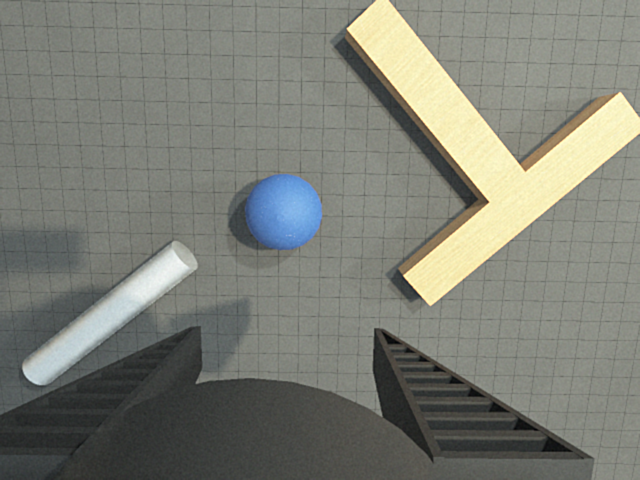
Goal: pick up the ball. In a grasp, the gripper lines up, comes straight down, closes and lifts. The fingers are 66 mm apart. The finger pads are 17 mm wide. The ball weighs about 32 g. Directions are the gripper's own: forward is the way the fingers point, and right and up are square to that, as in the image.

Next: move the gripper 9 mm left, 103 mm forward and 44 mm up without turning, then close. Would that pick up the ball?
Yes.
